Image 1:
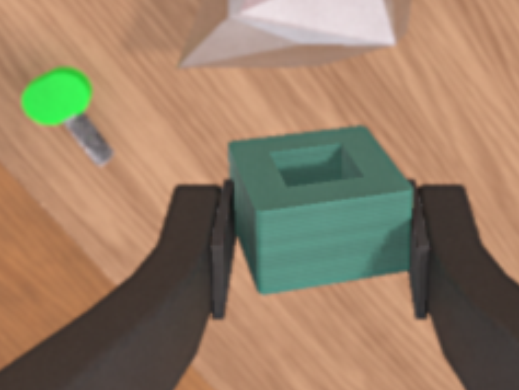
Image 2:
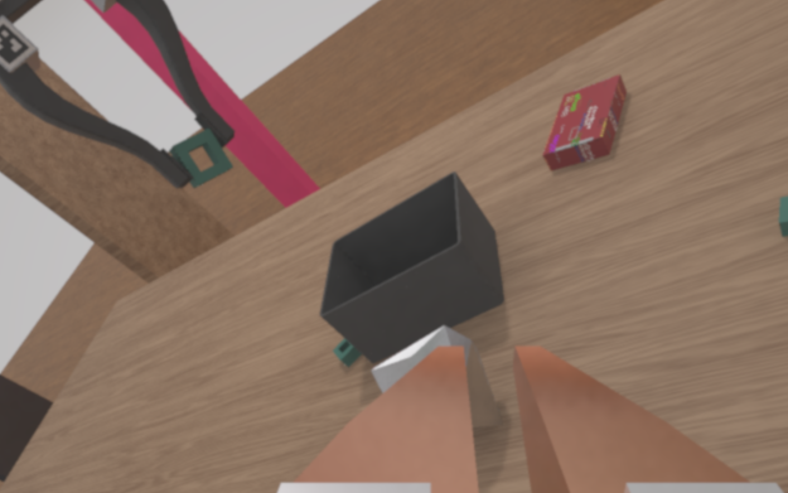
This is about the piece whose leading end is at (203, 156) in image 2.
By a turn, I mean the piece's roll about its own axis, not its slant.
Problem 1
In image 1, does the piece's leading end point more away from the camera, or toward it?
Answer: Away
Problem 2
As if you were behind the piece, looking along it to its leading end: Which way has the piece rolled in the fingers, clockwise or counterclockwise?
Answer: Counterclockwise
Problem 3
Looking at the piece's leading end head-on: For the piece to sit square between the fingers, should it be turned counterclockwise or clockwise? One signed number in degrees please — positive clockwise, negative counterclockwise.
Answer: -15
